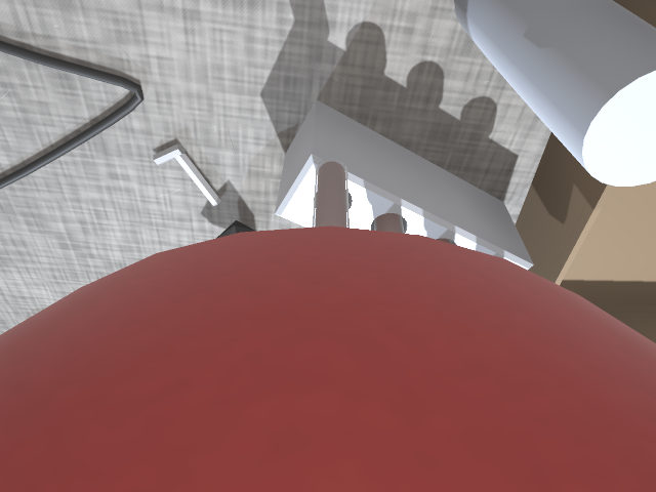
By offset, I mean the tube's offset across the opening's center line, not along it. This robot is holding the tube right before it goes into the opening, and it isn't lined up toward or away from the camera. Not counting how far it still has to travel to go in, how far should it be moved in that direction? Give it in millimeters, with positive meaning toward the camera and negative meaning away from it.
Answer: -13.3 mm
